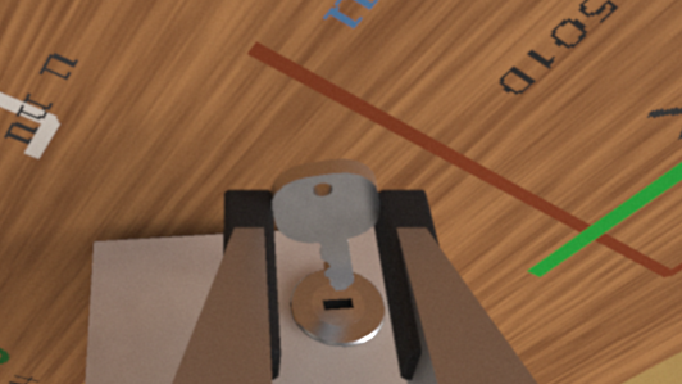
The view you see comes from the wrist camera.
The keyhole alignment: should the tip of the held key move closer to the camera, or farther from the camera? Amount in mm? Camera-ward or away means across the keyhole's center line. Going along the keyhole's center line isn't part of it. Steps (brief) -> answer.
Tip at (339, 285), keyhole at (338, 304)
Gap along the axis ≈ 5.9 mm
Pushed straight in, it lands at (337, 300)
Its miss has a component of 3.4 px farther from the camera
Scale that way ≈ 3.3 px/mm
Offset = 3.4 / 3.3 = 1.0 mm
Answer: closer, 1.0 mm
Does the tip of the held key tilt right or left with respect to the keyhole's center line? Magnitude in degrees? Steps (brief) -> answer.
Tip at (339, 285)
30 mm back along its center line: (325, 205)
If it were straight, that would be at (356, 194)
The difference has a component of 27.9 px left
At about 4.95 px/mm, that's 27.9 / 4.95 = 5.6 mm
Its tail end leans asin(5.6 / 30) = 11° that way, so its tip points right
Answer: right, 11°
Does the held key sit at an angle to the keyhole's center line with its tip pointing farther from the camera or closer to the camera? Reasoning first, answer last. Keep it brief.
Tip at (339, 285)
30 mm back along its center line: (325, 205)
If it were straight, that would be at (356, 194)
The difference has a component of 13.0 px closer to the camera
At about 3.46 px/mm, that's 13.0 / 3.46 = 3.8 mm
Its tail end leans asin(3.8 / 30) = 7° that way, so its tip points farther from the camera
Answer: farther
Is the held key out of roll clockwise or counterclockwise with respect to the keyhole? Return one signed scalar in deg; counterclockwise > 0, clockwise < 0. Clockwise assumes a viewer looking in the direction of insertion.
-5
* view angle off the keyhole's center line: 37°
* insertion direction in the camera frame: [0.00, 0.67, 0.75]
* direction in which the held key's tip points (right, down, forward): [0.21, 0.59, 0.78]
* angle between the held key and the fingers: 86°
